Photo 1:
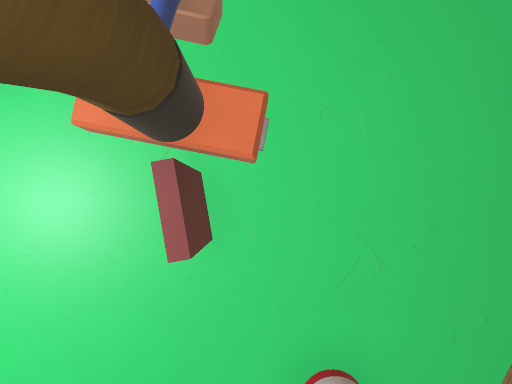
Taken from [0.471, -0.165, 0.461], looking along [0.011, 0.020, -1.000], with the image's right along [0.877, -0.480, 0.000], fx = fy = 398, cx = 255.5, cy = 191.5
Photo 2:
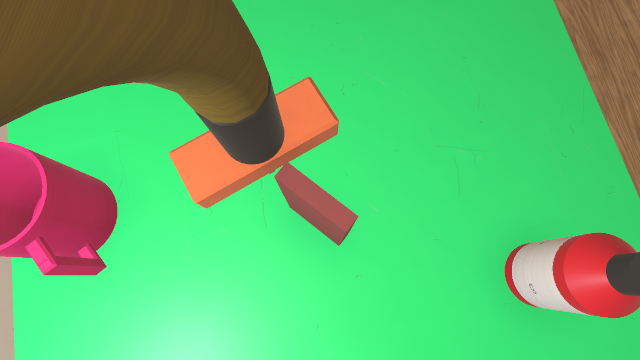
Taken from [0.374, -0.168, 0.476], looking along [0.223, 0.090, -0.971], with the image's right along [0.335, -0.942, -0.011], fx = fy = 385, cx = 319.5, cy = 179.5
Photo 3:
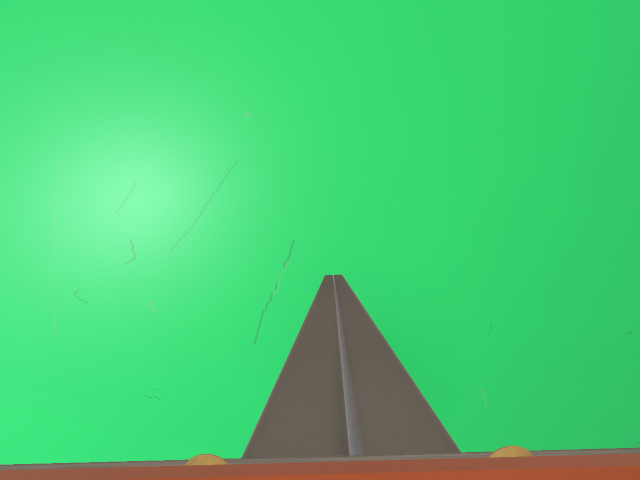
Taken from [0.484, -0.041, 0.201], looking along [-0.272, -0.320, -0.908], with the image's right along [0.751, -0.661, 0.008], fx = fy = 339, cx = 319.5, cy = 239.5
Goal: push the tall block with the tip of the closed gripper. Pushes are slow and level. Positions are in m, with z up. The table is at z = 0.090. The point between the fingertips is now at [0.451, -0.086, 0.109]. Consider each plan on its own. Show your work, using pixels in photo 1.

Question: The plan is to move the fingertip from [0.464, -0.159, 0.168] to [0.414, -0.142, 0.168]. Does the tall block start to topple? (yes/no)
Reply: Center of mass: [187, 208]
Path: [243, 198] to [172, 210]
The push is 0.078 m up, and the edge of the base is 0.007 m past the center of mass.
Tipping takes table friction over about 0.1, and most tables have more.
Answer: yes

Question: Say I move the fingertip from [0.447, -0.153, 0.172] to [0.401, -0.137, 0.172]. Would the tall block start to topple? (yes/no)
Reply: Center of mass: [187, 208]
Path: [219, 202] to [152, 214]
The push is 0.082 m up, and the edge of the base is 0.007 m past the center of mass.
Tipping takes table friction over about 0.1, and most tables have more.
Answer: yes
